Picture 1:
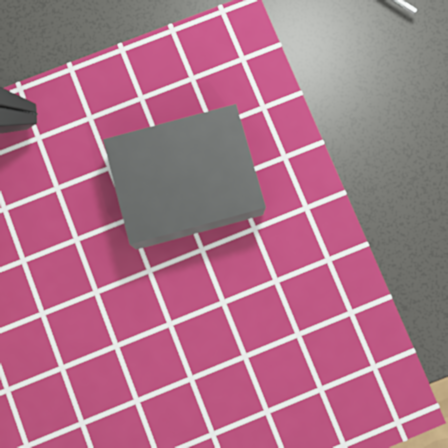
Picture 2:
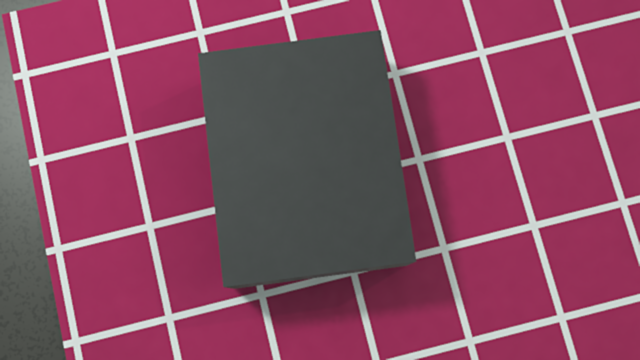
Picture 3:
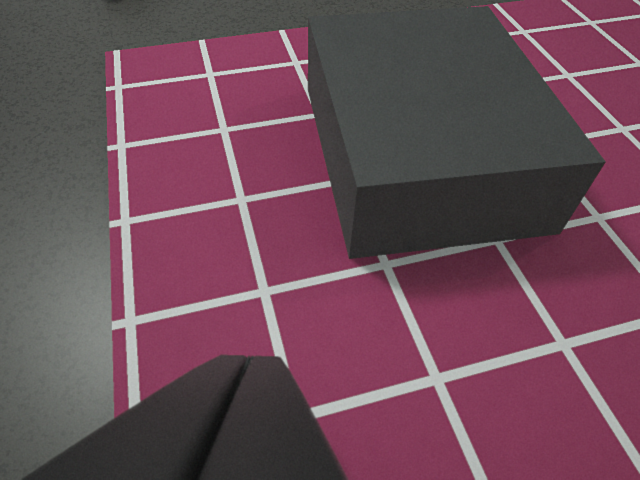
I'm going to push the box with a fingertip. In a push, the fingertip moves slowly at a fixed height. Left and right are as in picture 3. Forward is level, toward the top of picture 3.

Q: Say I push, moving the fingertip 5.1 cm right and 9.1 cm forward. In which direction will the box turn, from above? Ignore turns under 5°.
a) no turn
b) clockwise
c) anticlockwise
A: a
